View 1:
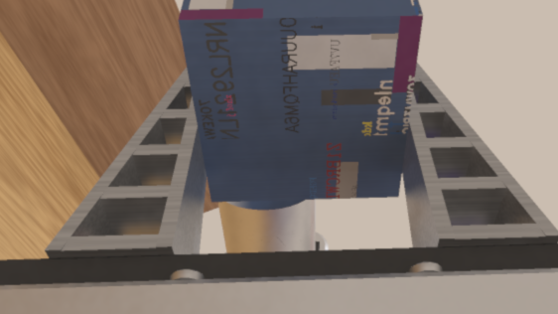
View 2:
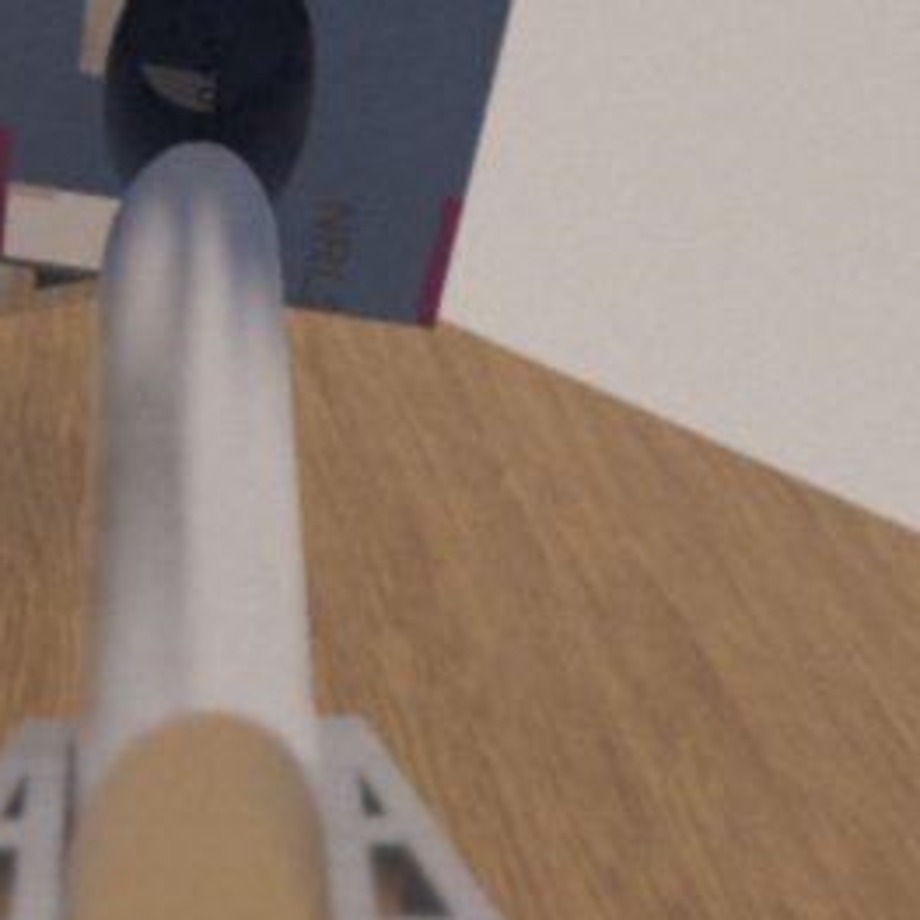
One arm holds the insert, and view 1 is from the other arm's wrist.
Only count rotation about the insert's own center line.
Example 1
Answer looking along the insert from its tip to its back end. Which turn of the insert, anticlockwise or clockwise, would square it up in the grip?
clockwise
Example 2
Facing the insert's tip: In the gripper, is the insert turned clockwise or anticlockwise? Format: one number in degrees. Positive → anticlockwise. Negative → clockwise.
7
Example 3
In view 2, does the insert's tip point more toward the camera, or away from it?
away
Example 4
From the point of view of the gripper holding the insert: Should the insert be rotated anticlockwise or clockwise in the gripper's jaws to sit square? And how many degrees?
anticlockwise, 7 degrees
